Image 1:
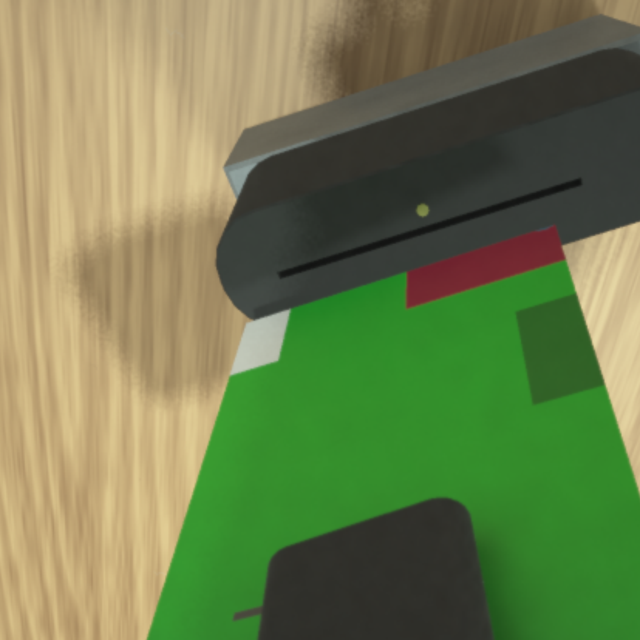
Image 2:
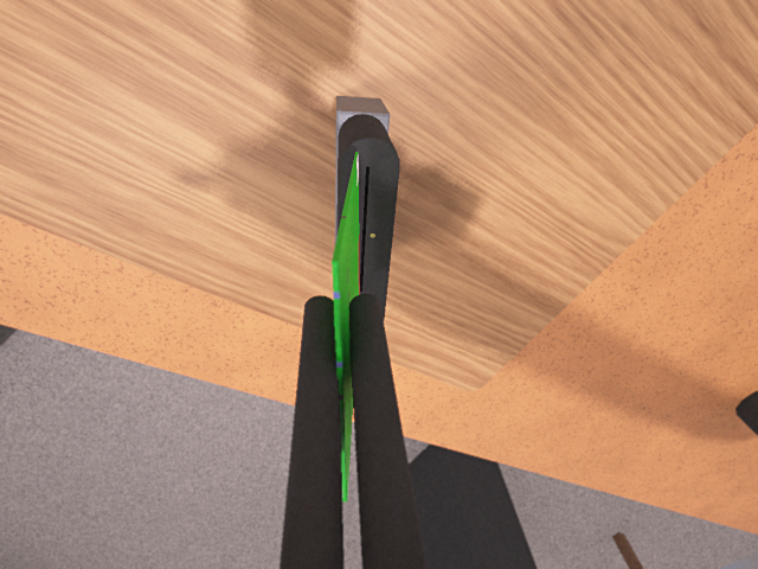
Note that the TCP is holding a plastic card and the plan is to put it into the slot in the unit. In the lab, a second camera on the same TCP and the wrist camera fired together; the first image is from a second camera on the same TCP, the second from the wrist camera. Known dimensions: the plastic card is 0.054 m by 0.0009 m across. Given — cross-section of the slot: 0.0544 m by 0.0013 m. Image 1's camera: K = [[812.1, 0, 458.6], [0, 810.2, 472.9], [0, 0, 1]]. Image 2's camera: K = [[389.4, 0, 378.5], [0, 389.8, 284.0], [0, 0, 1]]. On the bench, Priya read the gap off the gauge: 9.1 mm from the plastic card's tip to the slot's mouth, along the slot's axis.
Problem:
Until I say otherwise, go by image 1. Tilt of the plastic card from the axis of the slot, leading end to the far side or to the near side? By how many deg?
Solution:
near side, 6 degrees
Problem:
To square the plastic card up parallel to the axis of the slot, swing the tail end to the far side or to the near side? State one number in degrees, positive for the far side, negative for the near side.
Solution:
-6
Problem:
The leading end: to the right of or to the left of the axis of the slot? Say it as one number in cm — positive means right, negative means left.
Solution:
-0.68
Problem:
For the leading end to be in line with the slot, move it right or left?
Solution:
right
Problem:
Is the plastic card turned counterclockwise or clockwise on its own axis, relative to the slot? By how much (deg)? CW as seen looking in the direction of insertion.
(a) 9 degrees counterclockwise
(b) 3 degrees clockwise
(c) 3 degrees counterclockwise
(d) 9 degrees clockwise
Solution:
c
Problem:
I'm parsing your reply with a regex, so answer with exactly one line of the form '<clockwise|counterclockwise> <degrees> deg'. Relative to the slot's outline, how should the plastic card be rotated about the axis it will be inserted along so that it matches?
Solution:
clockwise 3 deg
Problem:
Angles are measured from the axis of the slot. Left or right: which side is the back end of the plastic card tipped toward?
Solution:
Left
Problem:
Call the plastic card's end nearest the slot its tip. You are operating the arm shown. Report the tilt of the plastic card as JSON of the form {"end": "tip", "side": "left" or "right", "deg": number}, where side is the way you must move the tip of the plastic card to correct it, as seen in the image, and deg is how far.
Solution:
{"end": "tip", "side": "left", "deg": 5}
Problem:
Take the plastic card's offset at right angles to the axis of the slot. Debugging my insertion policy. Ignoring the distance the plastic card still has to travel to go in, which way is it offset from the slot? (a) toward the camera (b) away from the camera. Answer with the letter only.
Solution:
b
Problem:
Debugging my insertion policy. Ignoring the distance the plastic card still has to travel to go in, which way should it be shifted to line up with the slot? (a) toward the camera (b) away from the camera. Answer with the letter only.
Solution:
a
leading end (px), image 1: [396, 277]
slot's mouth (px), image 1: [428, 229]
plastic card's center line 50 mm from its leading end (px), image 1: [388, 473]
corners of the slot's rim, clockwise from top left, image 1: [282, 270], [575, 179], [576, 186], [285, 277]
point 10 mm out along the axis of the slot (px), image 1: [433, 247]
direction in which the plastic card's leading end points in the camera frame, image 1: [-0.04, -0.65, 0.76]
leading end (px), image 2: [357, 228]
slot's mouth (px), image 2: [364, 235]
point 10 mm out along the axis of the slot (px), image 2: [365, 247]
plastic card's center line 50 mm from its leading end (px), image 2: [351, 298]
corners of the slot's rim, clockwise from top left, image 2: [365, 169], [369, 169], [362, 289], [359, 289]
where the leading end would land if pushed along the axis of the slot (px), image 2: [356, 218]
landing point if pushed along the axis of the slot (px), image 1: [394, 258]
